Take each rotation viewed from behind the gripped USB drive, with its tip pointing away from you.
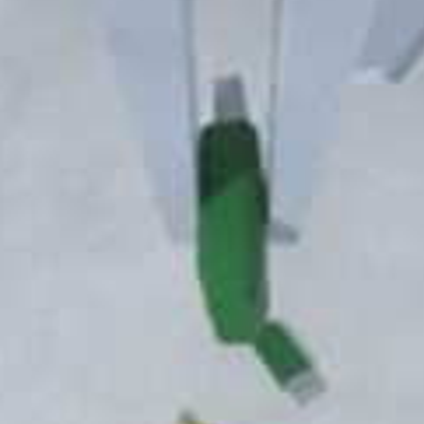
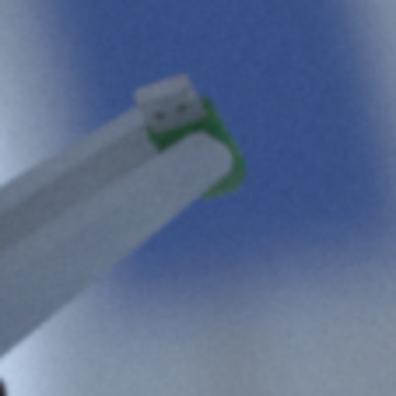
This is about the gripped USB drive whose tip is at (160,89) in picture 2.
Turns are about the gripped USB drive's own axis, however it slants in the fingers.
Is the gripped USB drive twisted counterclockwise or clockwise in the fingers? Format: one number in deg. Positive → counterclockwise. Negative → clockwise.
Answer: 7
